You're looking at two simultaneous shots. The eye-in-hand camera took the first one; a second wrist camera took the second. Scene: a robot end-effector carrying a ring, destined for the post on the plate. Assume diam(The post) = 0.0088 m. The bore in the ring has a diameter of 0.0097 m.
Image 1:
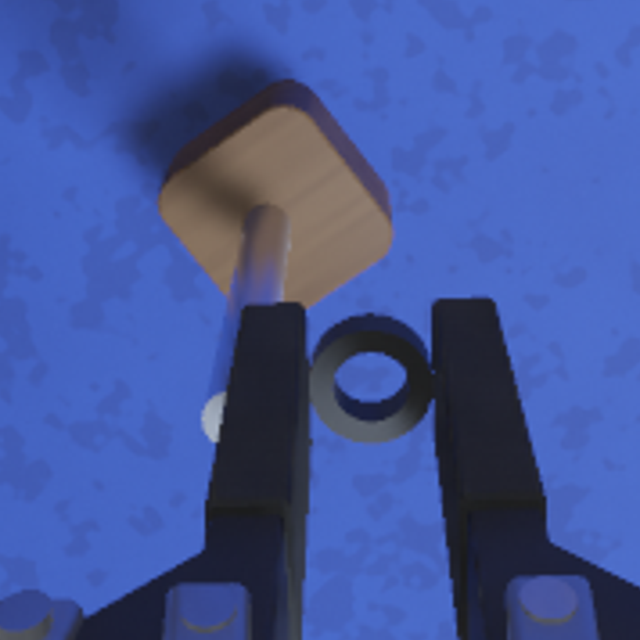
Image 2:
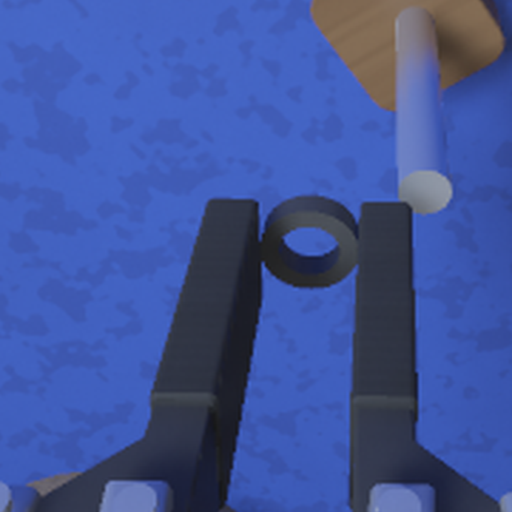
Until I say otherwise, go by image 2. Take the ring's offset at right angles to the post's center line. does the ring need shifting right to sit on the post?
yes
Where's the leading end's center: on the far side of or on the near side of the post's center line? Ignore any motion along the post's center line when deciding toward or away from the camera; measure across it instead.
far side
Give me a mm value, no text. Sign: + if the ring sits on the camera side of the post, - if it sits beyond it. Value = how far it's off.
-8
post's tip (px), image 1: [234, 420]
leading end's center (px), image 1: [370, 368]
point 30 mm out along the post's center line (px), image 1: [207, 582]
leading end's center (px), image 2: [311, 232]
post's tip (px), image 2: [424, 192]
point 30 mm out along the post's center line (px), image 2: [432, 329]
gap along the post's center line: 1 mm
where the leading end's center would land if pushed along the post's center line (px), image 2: [312, 228]
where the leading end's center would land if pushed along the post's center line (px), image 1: [370, 363]
